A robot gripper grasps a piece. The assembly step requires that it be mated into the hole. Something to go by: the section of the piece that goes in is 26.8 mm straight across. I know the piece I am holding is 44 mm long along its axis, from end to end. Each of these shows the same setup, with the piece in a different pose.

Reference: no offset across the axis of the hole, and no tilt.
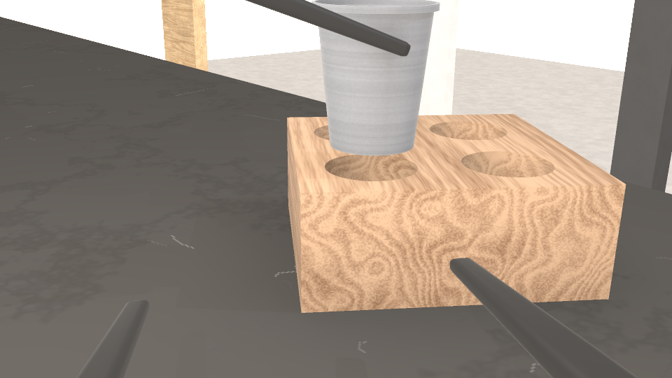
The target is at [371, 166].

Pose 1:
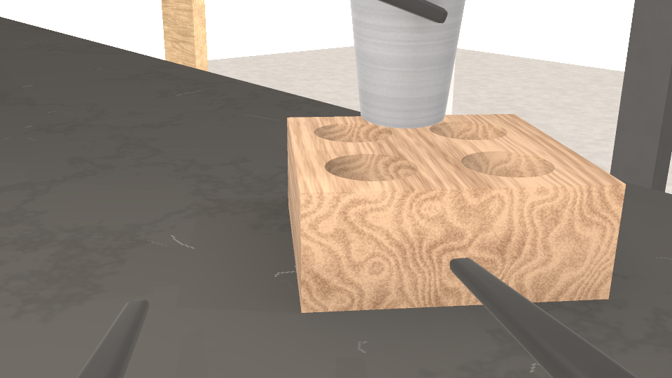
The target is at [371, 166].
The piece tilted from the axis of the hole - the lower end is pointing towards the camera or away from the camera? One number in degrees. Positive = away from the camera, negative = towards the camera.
6
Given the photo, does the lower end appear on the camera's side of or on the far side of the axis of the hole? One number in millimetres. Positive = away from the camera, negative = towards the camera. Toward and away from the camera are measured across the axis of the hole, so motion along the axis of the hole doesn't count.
3.4
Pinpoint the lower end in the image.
[402, 113]
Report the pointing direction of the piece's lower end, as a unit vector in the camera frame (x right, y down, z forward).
[0.00, 0.90, 0.43]

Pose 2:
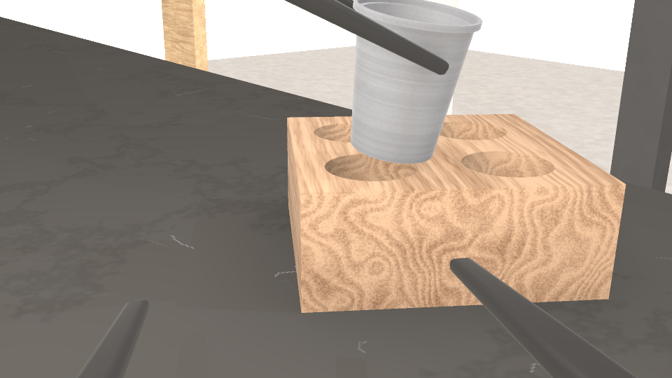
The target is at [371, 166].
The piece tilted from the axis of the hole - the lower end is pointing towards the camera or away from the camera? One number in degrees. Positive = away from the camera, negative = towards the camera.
6
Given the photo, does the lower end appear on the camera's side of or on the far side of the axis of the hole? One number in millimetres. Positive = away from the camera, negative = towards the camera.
1.9
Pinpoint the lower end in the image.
[391, 146]
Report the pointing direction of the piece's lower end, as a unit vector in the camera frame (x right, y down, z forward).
[-0.14, 0.90, 0.42]

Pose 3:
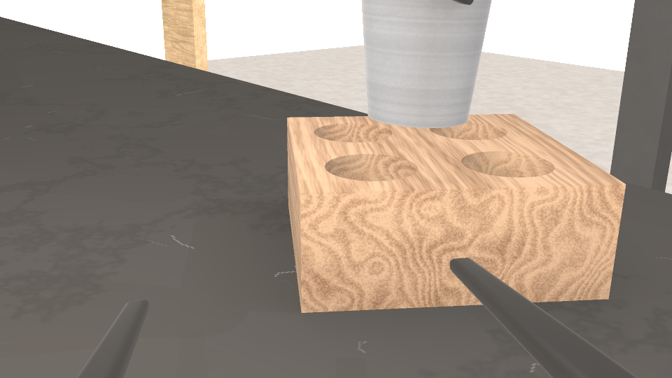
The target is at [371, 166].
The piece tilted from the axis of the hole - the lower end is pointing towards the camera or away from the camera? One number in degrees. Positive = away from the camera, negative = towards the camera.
-1
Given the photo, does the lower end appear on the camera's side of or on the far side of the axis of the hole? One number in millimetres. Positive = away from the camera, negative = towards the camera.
-30.1
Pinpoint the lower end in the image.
[417, 116]
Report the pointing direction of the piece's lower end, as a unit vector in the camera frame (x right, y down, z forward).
[-0.03, 0.95, 0.32]

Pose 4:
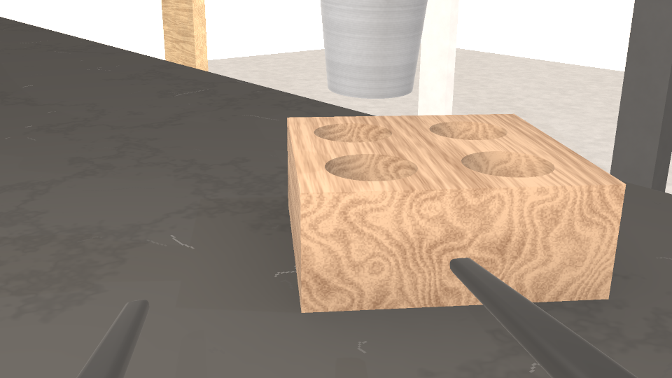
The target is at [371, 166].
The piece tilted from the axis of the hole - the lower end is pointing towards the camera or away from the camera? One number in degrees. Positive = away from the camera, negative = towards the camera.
3
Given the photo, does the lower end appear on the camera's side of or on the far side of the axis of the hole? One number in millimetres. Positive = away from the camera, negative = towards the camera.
2.8
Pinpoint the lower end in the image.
[370, 87]
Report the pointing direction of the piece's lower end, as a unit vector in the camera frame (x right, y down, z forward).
[-0.02, 0.92, 0.38]

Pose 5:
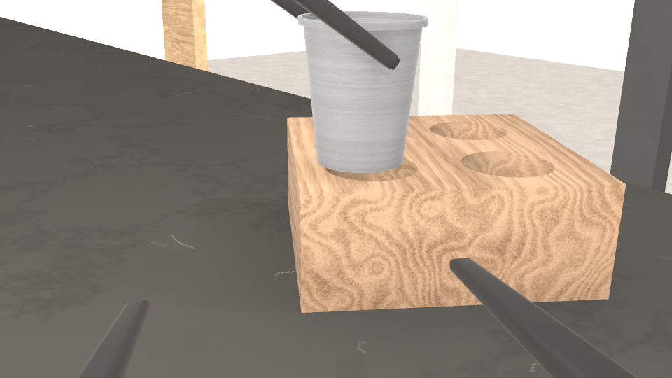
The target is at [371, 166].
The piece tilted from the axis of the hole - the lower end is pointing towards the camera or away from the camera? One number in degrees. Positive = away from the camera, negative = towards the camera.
0
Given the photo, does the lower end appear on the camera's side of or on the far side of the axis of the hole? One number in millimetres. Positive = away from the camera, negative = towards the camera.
-5.1
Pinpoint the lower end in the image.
[359, 160]
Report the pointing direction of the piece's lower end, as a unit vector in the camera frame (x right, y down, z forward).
[-0.01, 0.95, 0.33]

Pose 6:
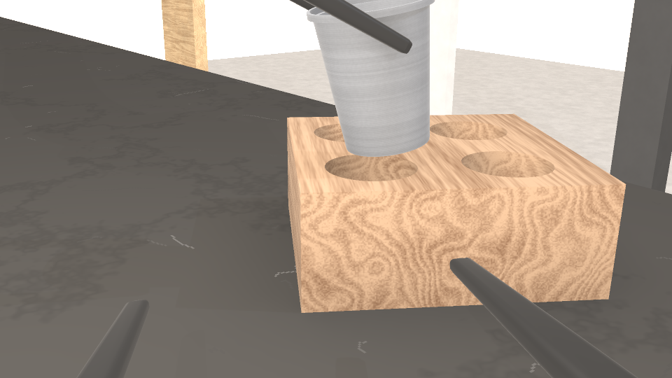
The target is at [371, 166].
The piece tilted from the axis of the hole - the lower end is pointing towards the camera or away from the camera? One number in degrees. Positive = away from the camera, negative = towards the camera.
4
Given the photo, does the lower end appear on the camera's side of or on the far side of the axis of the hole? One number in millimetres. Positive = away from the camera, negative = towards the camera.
1.4
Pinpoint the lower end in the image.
[387, 141]
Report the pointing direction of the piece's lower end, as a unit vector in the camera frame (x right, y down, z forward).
[0.15, 0.92, 0.37]

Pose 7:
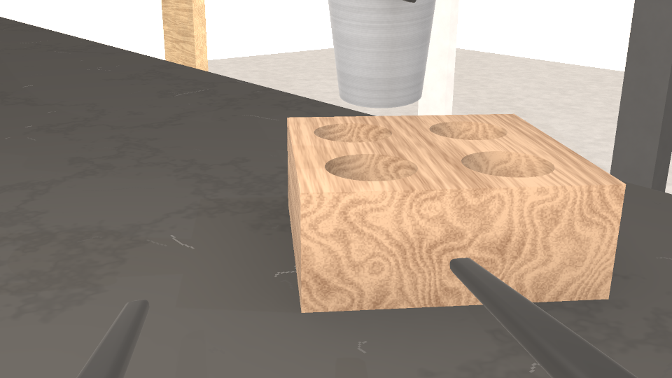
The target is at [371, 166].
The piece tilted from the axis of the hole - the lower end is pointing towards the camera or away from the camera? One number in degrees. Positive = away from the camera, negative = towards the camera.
8
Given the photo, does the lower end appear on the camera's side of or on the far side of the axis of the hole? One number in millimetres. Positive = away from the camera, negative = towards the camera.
9.2
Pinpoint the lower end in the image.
[380, 94]
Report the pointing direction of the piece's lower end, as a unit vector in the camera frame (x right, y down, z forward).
[0.02, 0.89, 0.45]
